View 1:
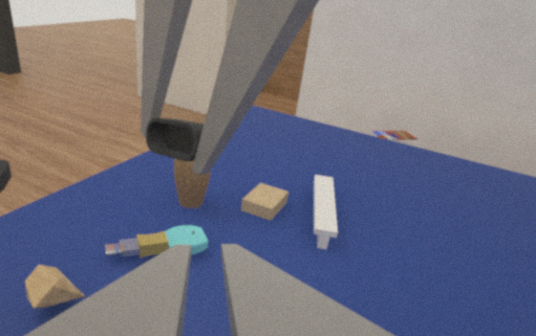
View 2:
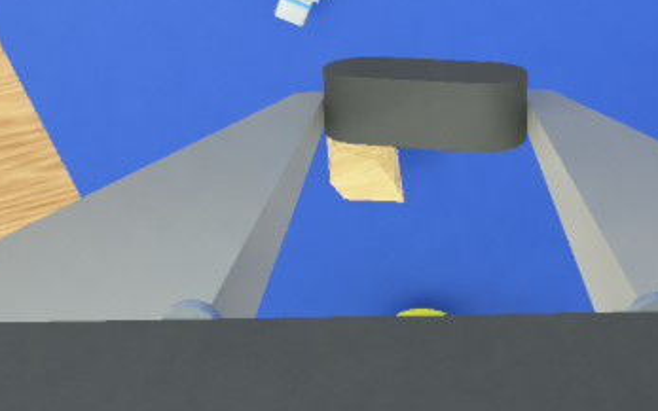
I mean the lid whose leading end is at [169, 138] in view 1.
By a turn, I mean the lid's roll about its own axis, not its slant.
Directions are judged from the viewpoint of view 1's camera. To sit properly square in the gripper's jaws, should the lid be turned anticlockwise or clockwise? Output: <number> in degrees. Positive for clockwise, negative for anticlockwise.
+15

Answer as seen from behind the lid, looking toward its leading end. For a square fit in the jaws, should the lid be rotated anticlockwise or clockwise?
Anticlockwise

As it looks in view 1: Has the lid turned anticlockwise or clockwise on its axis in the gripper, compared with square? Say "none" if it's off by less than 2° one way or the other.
Anticlockwise

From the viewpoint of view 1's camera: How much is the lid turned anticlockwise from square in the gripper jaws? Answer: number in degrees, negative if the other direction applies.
+15

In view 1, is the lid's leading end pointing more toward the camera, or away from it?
Toward
